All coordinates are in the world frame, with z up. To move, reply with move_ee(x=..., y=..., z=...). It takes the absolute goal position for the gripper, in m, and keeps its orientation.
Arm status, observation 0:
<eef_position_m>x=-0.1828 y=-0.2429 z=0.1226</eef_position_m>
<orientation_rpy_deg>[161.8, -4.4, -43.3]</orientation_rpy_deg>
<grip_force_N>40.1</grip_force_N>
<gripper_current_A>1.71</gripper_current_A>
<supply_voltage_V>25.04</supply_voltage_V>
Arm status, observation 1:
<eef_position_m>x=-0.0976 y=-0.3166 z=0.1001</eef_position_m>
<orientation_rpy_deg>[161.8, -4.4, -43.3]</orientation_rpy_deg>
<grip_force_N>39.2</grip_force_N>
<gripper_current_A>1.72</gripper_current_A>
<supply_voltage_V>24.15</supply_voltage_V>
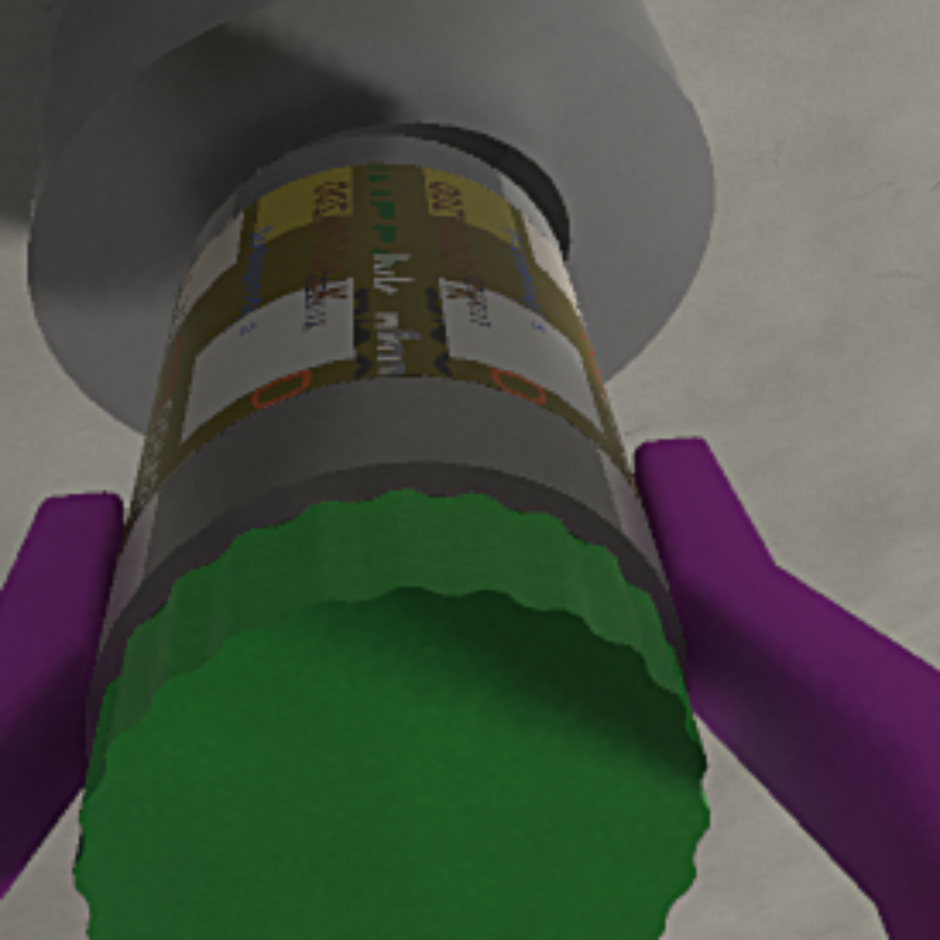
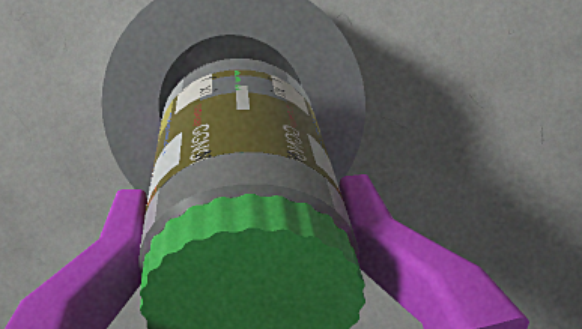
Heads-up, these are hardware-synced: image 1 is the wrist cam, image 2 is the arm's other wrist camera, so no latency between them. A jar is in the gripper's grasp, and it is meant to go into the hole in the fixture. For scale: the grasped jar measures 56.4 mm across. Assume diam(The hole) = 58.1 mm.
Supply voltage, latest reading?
24.15 V
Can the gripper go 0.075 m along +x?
move_ee(x=-0.0226, y=-0.3166, z=0.1001)
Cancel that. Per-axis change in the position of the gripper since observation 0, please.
x=0.0852 y=-0.0737 z=-0.0225
